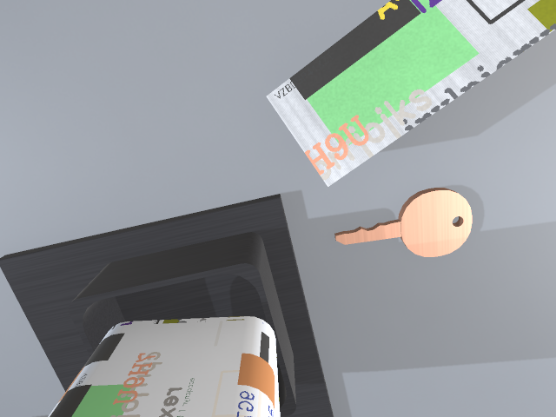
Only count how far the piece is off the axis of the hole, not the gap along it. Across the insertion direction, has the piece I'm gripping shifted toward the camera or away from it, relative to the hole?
It has shifted away from the camera.
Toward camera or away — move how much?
8.4 mm toward the camera.
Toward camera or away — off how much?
8.4 mm away from the camera.
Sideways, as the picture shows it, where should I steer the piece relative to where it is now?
Further left
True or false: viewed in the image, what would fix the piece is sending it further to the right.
False
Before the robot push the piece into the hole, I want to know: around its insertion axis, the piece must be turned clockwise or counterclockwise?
Counterclockwise
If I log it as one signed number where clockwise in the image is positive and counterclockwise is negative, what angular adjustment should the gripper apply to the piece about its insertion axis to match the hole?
-10°
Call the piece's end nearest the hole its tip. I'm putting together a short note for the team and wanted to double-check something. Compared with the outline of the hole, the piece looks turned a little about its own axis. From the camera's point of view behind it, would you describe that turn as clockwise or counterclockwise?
Clockwise
